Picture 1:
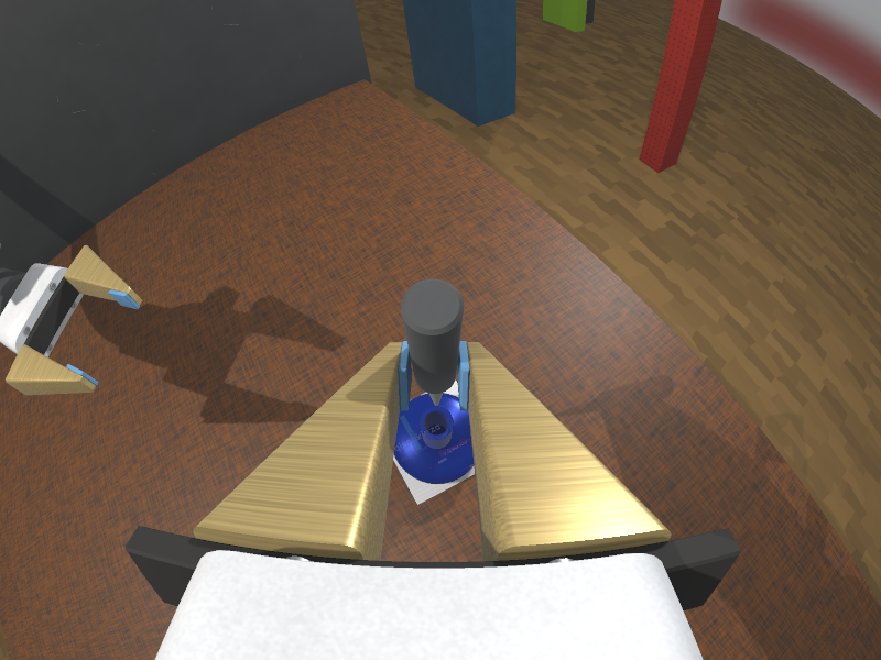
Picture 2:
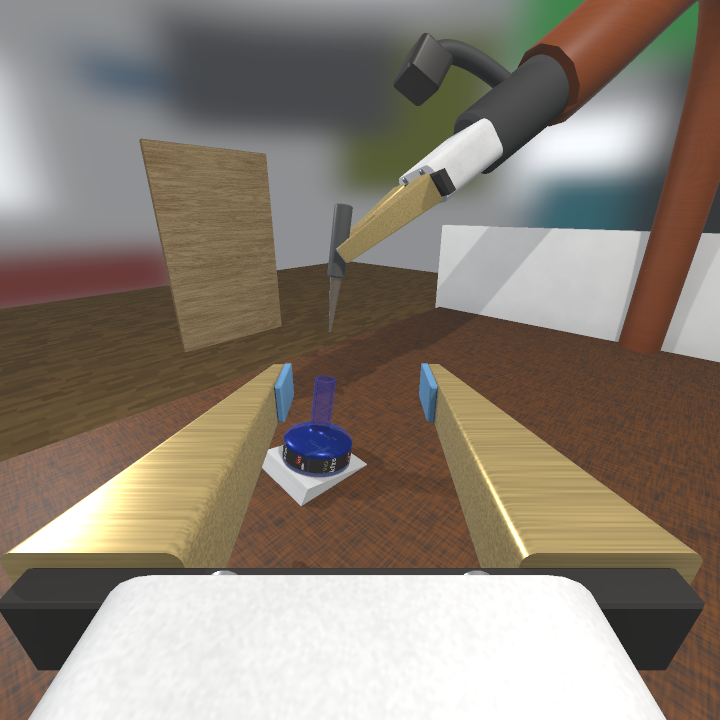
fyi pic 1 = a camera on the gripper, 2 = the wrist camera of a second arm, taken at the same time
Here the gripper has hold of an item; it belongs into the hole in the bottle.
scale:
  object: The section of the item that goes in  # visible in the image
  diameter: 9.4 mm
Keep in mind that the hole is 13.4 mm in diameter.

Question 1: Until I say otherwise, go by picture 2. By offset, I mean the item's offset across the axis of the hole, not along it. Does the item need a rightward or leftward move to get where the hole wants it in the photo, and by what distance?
Rightward, 1.4 mm

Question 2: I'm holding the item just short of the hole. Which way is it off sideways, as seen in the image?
Left.
